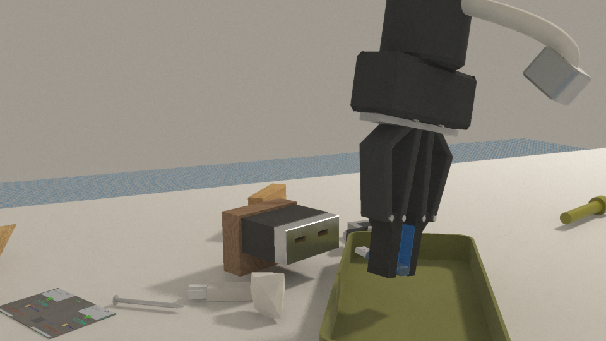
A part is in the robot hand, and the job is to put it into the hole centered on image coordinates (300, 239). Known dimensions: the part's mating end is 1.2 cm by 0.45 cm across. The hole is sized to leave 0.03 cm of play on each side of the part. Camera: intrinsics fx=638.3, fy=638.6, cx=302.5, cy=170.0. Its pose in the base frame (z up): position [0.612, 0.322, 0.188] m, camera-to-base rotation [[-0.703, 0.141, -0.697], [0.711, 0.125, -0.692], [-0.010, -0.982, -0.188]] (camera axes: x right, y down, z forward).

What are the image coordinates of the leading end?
(359, 249)

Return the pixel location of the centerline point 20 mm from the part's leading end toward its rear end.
(378, 258)

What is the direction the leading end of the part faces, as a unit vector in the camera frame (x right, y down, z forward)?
[-0.68, -0.29, 0.68]

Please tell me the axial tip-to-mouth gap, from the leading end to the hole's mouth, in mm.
52

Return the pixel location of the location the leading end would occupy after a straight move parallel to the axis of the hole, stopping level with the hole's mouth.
(312, 236)

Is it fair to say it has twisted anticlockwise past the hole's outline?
No

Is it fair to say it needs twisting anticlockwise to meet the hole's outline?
Yes

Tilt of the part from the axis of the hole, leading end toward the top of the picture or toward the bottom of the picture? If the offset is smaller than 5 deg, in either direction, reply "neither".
up

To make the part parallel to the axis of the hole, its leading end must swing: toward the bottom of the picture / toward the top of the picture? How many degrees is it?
9 deg down

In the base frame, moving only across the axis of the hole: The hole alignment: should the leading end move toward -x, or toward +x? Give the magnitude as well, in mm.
15 mm +x

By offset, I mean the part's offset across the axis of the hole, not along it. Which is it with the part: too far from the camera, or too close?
Too far from the camera, 14 mm.

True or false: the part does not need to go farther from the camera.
True

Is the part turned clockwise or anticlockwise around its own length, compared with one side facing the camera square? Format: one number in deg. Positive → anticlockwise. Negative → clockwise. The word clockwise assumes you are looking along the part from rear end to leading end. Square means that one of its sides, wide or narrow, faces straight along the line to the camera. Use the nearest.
18

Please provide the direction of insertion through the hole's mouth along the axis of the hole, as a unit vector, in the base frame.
[0.00, -1.00, 0.00]

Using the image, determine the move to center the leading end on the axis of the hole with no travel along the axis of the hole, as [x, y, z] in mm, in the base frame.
[14.9, 0.0, 0.3]
